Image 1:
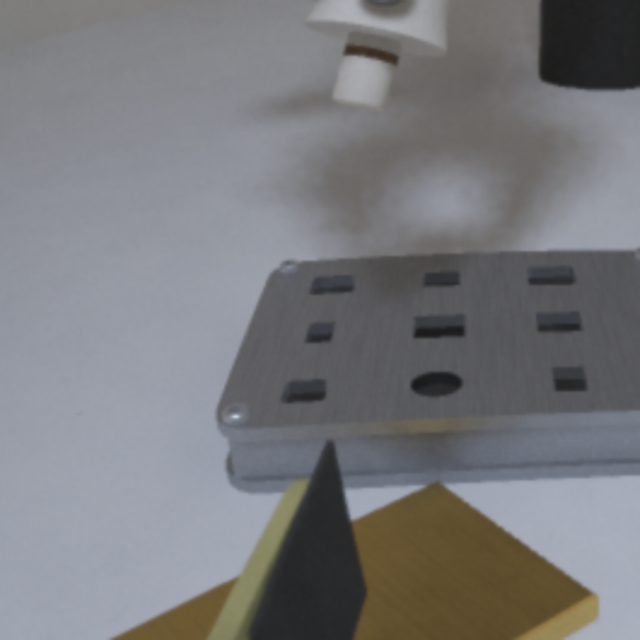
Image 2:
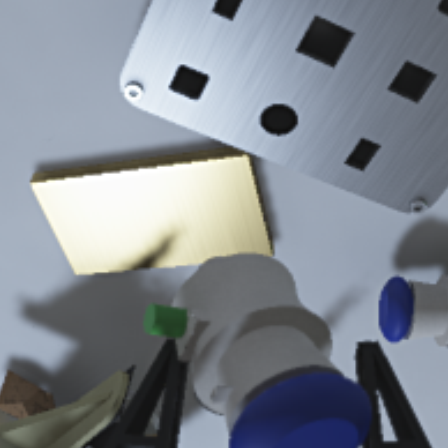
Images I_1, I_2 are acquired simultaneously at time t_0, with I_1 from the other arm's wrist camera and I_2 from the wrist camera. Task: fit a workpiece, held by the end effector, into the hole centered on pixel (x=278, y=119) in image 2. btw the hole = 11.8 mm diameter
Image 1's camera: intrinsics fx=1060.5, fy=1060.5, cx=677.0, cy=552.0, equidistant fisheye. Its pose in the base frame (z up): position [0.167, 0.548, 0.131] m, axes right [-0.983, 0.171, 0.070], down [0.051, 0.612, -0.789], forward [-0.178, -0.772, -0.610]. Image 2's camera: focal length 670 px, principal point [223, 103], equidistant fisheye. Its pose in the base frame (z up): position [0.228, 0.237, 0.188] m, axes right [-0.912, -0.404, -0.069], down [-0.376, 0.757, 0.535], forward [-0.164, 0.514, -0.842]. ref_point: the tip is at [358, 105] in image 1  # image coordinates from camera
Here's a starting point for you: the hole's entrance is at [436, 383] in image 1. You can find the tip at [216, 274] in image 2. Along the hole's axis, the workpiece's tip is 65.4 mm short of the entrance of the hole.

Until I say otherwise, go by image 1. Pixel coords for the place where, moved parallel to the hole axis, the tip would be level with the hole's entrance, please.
[378, 398]

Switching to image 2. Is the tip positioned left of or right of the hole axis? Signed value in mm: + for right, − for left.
-13.9

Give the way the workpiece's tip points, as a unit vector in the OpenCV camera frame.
[-0.29, -0.33, 0.90]

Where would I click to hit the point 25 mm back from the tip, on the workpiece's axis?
[252, 341]

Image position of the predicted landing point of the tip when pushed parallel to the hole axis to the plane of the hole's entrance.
[233, 117]

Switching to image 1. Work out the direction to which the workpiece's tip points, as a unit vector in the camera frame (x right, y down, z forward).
[-0.25, 0.93, 0.26]

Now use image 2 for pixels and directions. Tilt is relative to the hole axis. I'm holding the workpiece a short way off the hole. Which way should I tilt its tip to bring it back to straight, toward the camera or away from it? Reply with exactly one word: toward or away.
toward

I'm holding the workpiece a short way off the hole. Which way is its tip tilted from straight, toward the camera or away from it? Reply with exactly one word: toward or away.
away

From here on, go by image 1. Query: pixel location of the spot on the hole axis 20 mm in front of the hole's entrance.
[432, 302]

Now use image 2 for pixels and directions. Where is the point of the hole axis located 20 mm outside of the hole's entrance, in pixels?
[278, 159]

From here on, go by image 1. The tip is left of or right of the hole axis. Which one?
Left

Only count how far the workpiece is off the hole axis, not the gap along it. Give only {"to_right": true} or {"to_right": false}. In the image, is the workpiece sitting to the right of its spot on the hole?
{"to_right": false}
